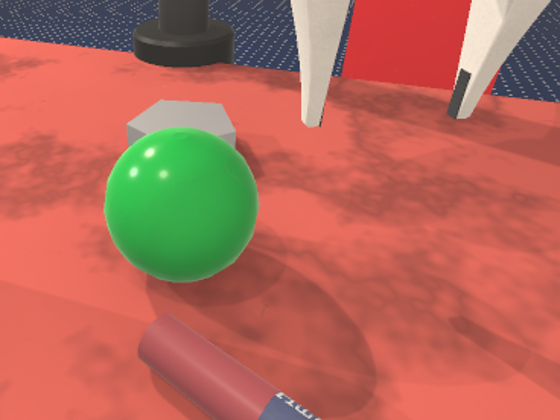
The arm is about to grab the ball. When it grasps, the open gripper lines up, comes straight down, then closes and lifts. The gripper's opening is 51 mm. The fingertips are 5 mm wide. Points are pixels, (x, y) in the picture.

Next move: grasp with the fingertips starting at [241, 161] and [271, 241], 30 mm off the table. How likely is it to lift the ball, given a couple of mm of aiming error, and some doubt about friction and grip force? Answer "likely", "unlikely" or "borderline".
unlikely
